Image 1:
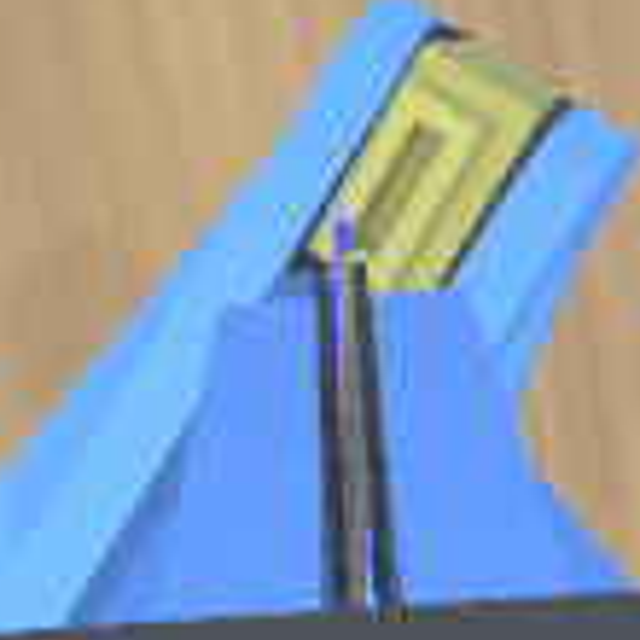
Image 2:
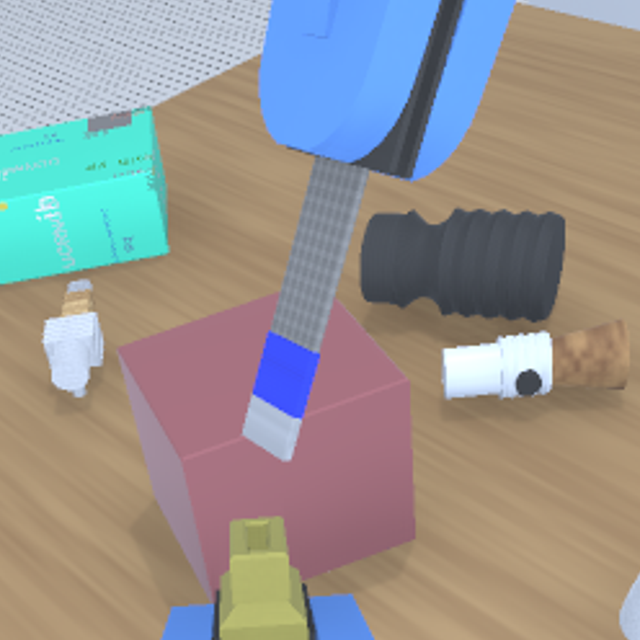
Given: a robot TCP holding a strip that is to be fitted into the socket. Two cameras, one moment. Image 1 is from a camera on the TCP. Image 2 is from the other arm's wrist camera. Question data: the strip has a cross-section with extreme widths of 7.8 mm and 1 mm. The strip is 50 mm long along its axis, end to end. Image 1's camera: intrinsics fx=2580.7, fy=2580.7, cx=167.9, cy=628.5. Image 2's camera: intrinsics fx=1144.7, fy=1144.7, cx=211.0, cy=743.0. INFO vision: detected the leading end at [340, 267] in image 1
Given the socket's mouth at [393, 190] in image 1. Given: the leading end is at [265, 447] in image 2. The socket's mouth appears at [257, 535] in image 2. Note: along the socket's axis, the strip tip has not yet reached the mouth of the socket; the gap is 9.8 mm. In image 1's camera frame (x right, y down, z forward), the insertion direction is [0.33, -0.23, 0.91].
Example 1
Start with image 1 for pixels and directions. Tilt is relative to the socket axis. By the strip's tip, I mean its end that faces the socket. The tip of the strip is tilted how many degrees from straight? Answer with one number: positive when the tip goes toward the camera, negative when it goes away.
-12.8°
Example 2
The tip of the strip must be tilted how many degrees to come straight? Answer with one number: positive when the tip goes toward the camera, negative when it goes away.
+12.8°
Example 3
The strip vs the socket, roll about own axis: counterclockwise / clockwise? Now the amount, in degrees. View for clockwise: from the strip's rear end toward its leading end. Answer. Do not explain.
Counterclockwise, 29.2 deg
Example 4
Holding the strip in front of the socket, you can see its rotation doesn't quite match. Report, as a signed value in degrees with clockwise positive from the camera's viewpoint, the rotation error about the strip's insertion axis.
-29.2 degrees
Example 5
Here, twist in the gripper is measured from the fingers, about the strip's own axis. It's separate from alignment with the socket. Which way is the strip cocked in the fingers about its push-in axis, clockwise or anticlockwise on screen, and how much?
clockwise, 4.2°
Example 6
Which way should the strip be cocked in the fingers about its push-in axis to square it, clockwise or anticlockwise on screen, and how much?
anticlockwise, 4.2°
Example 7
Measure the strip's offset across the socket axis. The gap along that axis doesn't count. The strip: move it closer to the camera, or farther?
Closer
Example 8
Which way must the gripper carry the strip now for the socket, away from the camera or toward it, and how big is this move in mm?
Toward the camera, 2.0 mm.
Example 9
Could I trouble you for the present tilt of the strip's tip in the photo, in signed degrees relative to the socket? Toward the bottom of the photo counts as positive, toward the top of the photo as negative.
-13.7°
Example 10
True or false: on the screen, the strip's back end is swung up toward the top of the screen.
False
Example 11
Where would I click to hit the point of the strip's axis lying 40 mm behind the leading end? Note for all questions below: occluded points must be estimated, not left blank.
[355, 491]
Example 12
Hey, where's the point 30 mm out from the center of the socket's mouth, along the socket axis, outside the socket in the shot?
[251, 234]
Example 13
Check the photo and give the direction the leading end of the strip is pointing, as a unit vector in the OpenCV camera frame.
[0.04, -0.39, 0.92]
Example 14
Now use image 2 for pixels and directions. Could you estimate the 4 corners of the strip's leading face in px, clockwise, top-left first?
[241, 434], [250, 435], [290, 461], [281, 460]
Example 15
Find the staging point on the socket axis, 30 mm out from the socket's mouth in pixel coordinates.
[236, 216]
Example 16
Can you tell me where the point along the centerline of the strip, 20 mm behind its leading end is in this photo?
[324, 226]
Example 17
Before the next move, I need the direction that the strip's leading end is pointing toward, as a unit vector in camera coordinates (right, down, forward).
[-0.24, 0.86, 0.45]
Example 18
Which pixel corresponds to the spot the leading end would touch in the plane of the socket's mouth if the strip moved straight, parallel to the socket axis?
[271, 545]
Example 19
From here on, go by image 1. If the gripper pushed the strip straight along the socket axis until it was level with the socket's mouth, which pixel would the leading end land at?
[382, 251]
